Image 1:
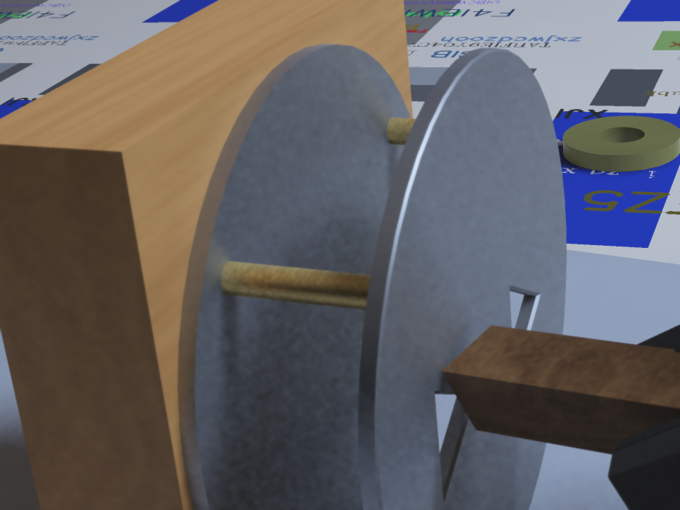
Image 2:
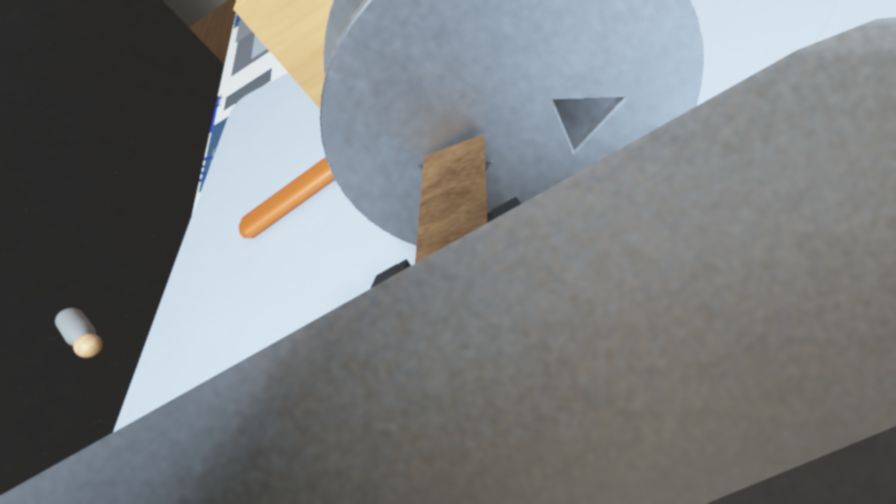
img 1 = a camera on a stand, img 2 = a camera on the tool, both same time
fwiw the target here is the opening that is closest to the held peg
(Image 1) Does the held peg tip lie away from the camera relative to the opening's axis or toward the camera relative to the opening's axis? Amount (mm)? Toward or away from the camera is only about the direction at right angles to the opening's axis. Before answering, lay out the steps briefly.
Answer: Image 1: leading end at (470, 375), opening at (452, 428)
Image 2: leading end at (461, 158), opening at (454, 180)
Let g be the gap along the axis, d the offset away from image 1's camera, and s the offset downward in image 1
s ≈ -8.6 mm
In image 1 it looks 1.7 mm out along the axis: 0.95 g + 0.32 d + 0.01 s = 1.7
In image 2 it looks 2.8 mm across the axis (right is positive): 0.97 d - 0.24 s = 2.8
Solving: g = 1.6 mm, d = 0.8 mm
So: away, 0.8 mm
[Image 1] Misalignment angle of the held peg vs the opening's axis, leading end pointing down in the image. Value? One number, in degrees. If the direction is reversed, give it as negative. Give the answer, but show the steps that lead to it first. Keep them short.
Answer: Leading end at (470, 375)
30 mm back along its center line: (654, 404)
If it were straight, that would be at (662, 399)
The difference has a component of 6.3 px down in the image
At about 6.85 px/mm, that's 6.3 / 6.85 = 0.9 mm
Its back end leans asin(0.9 / 30) = 2° that way, so its leading end points up in the image
So: -2
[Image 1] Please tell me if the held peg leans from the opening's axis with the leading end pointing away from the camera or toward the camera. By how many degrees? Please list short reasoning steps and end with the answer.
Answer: If it were straight, the held peg would be seen about 72° from end-on
It's seen about 63° from end-on
Its back end leans 72 - 63 = 9° toward the camera, so its leading end points away from the camera
So: away, 9°
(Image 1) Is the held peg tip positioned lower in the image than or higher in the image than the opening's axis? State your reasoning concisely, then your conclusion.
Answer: Leading end at (470, 375), opening at (452, 428)
Gap along the axis ≈ 1.6 mm
Pushed straight in, it lands at (460, 374)
Its miss has a component of 55.3 px up in the image
Scale that way ≈ 6.42 px/mm
Offset = 55.3 / 6.42 = 8.6 mm
So: higher
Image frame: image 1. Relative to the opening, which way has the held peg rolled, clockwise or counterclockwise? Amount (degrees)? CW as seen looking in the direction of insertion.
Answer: counterclockwise, 28°
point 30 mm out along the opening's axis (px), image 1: (644, 456)
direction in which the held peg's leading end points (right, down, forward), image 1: [-0.84, -0.09, 0.54]
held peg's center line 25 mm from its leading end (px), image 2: (460, 230)
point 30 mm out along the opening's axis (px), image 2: (471, 264)
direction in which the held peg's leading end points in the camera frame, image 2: [0.03, -0.77, 0.64]
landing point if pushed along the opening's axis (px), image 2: (460, 154)
